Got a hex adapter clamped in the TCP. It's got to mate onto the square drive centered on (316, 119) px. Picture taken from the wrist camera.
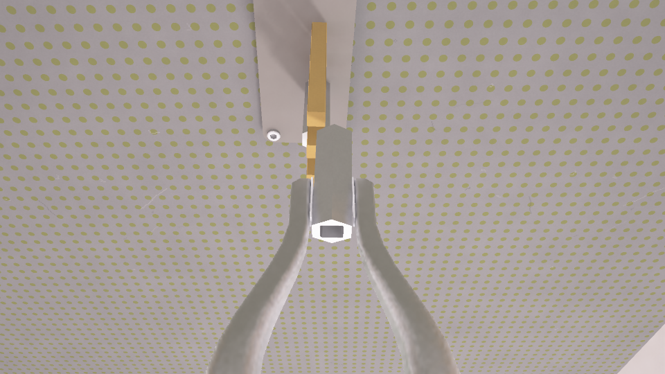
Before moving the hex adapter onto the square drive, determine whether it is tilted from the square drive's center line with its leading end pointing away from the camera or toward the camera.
Toward

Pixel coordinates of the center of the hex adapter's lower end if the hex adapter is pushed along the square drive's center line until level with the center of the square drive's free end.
(334, 120)

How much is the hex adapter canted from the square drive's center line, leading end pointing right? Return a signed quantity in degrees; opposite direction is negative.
1.2

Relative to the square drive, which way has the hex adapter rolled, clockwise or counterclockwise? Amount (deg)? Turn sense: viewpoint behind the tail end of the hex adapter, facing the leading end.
Counterclockwise, 2.5°

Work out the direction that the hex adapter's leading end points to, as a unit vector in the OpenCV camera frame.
[0.02, -0.81, 0.59]

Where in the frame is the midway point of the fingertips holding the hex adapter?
(332, 181)

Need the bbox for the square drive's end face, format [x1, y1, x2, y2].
[306, 111, 325, 126]

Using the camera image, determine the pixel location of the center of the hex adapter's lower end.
(334, 136)

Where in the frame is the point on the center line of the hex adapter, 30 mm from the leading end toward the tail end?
(332, 213)

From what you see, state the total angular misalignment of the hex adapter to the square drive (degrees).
7.5°
